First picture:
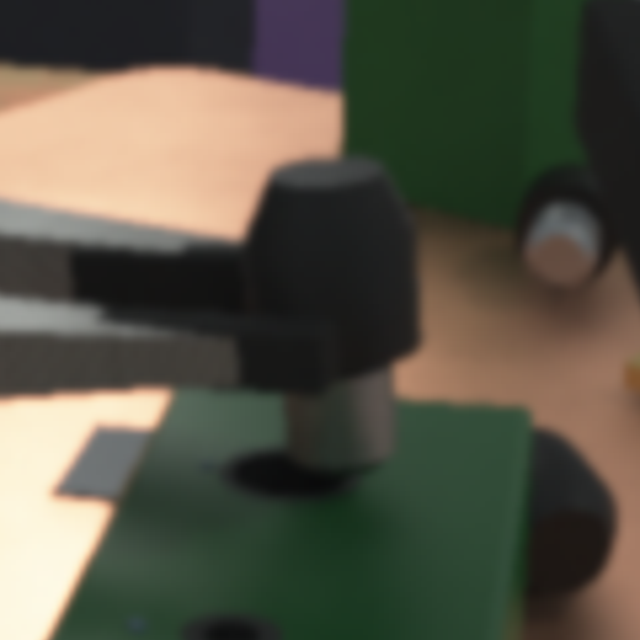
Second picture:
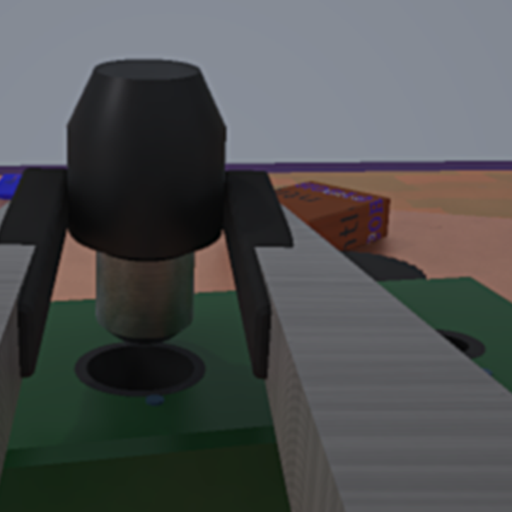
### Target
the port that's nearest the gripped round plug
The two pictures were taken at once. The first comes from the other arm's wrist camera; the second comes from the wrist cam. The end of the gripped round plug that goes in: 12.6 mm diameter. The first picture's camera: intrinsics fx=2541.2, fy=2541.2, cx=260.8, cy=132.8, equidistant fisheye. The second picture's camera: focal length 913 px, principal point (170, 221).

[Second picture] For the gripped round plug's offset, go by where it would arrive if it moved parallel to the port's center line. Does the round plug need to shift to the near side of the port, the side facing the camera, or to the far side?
near

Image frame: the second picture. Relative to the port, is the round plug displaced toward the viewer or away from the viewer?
Away from the viewer

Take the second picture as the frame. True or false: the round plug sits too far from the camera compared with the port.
True

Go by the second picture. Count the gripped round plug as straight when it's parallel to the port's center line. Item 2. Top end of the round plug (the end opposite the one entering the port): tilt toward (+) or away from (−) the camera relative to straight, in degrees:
5.0°

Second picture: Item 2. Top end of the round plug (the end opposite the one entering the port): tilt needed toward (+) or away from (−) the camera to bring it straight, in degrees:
-5.0°

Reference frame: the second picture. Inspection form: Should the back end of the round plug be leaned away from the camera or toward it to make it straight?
The back end should be leaned 5.0° away from the camera.
